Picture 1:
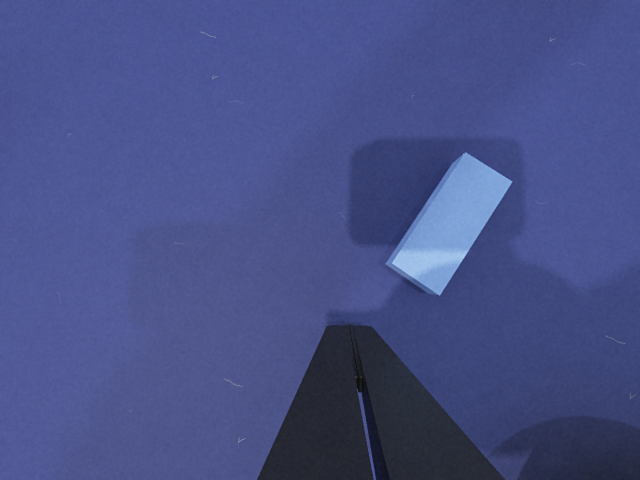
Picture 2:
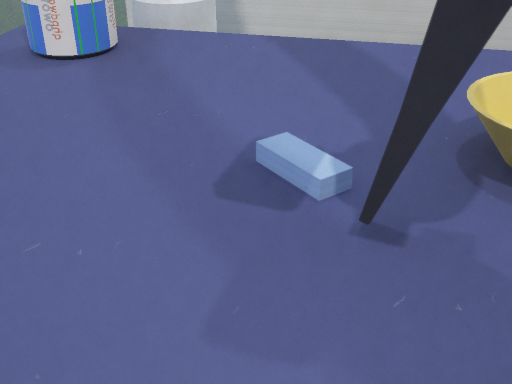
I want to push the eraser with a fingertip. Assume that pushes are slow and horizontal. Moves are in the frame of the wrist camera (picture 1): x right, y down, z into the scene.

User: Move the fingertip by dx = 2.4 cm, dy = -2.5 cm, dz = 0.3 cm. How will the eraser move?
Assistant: It slides along with almost no turn.
